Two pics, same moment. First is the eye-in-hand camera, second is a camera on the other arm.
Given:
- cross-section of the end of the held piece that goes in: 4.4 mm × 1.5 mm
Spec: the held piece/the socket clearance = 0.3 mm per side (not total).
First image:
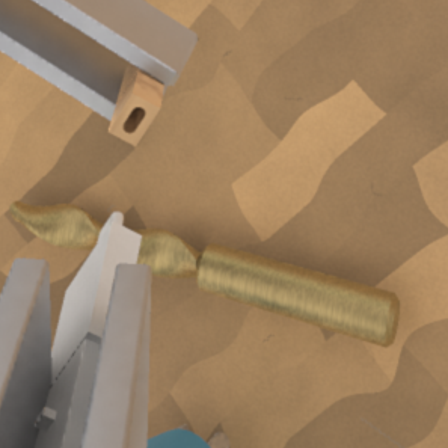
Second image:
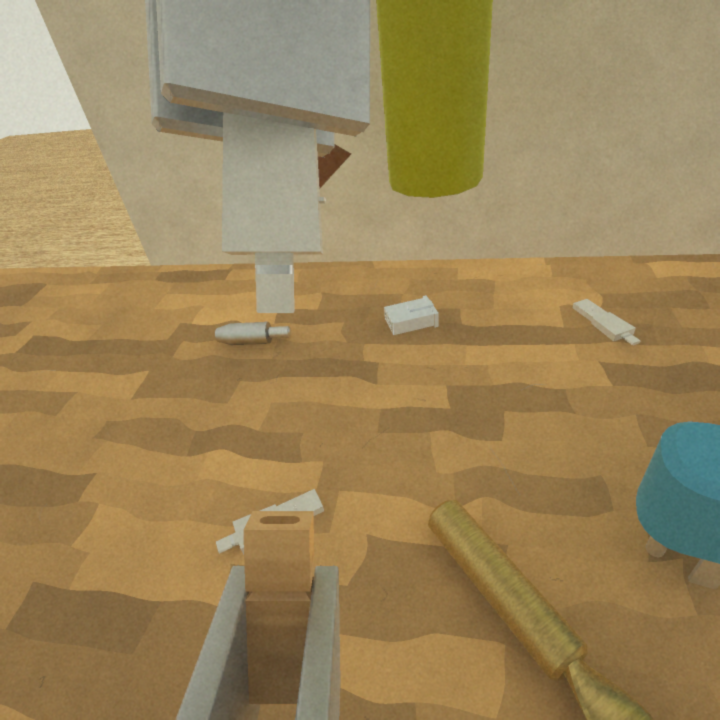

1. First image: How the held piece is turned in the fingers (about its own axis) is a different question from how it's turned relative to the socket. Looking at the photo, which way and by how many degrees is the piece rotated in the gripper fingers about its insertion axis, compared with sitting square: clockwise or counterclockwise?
clockwise, 29°
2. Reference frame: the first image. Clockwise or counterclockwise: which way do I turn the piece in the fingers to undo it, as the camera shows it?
counterclockwise
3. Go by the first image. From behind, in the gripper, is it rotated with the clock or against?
with
